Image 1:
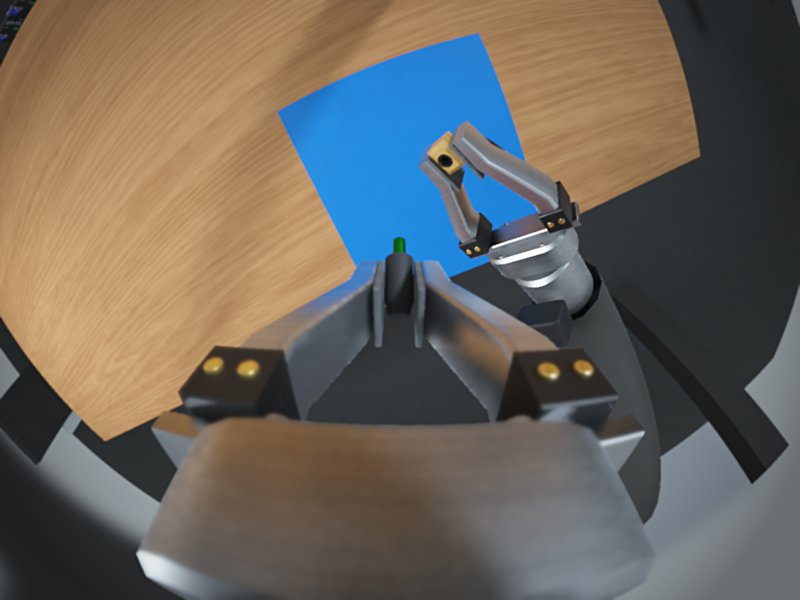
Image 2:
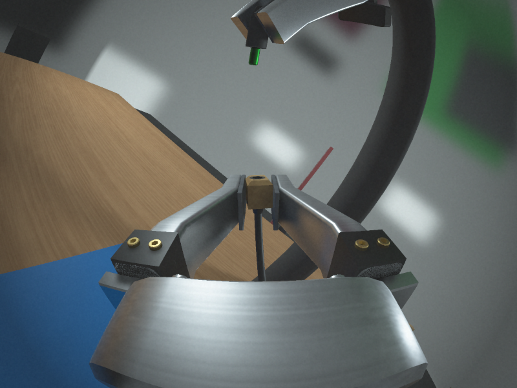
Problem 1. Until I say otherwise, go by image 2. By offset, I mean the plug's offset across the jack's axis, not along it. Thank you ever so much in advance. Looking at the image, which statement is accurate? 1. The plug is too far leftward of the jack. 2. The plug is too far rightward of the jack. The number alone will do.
1

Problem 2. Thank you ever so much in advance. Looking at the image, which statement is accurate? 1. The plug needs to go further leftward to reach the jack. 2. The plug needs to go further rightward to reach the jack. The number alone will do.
2

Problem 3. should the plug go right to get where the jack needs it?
yes

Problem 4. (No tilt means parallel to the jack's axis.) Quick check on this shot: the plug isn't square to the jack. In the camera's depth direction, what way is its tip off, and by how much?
Away from the camera, 19.8°

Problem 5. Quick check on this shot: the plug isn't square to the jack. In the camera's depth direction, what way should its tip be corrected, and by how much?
Toward the camera, 19.8°

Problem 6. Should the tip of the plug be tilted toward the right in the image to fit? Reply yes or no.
yes
